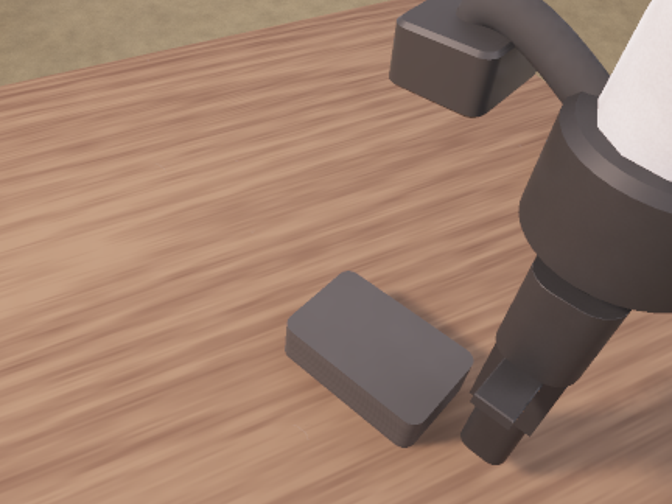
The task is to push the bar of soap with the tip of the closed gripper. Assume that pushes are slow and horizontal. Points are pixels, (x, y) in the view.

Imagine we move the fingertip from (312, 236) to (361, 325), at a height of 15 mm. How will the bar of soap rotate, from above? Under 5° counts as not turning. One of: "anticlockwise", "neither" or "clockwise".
neither
